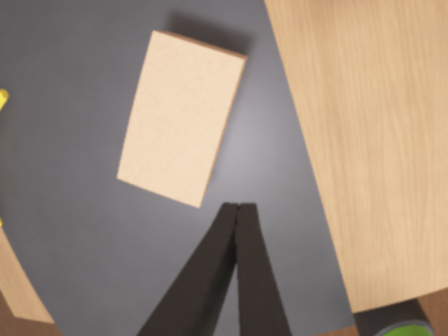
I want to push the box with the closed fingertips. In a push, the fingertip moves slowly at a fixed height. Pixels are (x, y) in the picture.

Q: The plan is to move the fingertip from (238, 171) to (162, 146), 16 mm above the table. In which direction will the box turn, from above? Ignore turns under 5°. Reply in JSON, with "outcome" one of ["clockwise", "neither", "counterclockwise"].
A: {"outcome": "clockwise"}
